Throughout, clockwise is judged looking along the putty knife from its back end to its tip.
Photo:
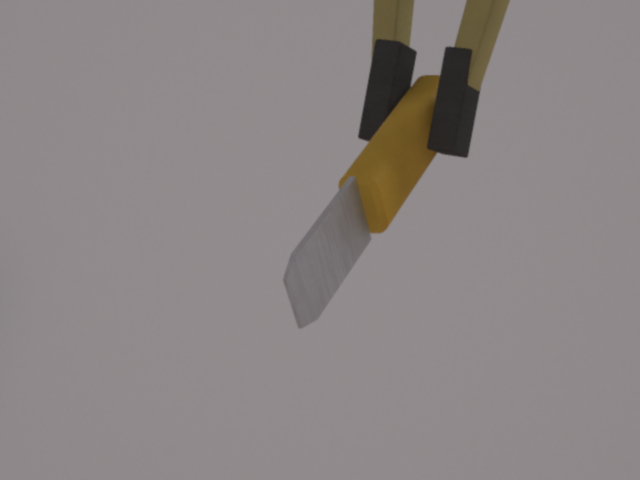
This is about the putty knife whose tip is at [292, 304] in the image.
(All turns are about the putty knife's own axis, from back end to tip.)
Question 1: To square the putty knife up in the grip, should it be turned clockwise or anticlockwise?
Anticlockwise
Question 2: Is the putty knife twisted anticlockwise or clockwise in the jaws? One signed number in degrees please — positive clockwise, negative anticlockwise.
7.5
